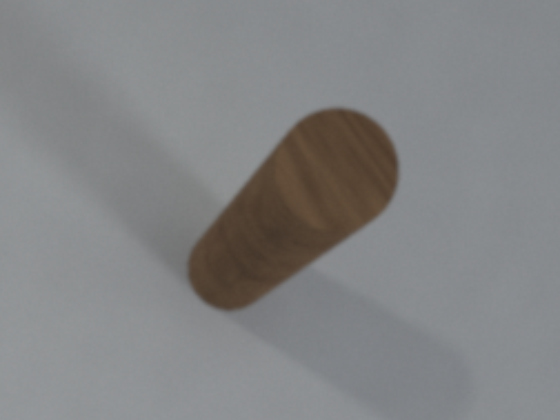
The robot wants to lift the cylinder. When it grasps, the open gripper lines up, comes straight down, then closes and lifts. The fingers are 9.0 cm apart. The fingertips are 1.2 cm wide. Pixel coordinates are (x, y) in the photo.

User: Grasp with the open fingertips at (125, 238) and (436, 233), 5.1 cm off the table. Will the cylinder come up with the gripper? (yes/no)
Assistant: yes
